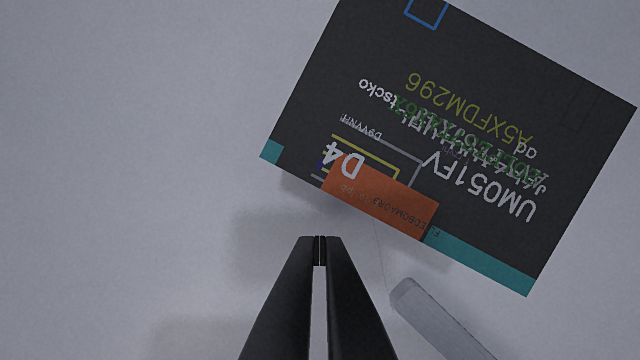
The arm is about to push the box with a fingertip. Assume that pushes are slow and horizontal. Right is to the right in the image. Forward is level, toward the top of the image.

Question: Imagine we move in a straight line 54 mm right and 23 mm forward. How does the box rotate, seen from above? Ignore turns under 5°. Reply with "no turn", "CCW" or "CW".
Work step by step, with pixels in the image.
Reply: The push goes from [319, 239] to [446, 186].
In the image, it goes mostly right.
The center of mass is at [413, 141]. Projected to the push's height, it's at [404, 144].
The push's line passes below the center of mass.
Pushing right, below the center of mass, turns it counterclockwise.
Answer: CCW

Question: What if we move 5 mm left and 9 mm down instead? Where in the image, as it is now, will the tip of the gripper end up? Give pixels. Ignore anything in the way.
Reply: [308, 233]

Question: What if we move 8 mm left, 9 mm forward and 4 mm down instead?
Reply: [301, 216]
